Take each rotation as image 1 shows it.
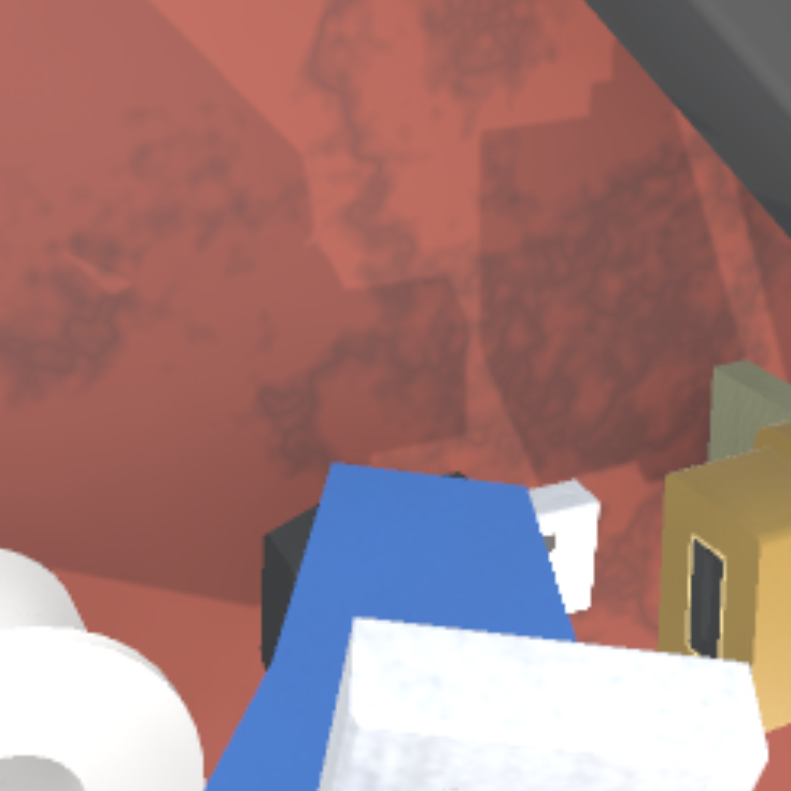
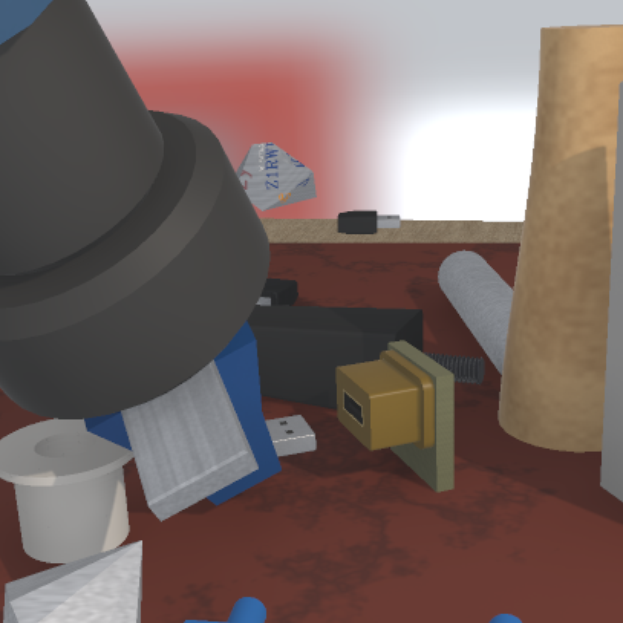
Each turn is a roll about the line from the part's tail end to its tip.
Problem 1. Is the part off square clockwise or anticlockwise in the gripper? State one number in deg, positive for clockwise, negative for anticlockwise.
-18
